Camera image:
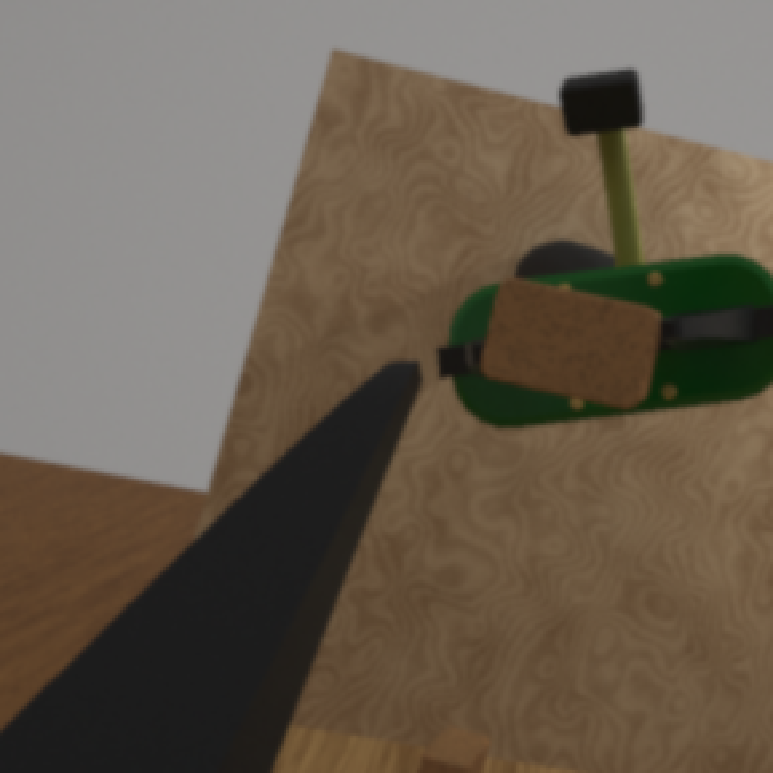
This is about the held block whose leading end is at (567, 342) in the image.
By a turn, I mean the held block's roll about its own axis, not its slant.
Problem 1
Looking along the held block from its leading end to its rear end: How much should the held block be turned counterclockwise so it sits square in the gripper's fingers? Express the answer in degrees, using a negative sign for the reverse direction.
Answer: +19.4
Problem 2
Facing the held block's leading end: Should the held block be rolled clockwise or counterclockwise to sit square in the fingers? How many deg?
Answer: Counterclockwise, 19.4°
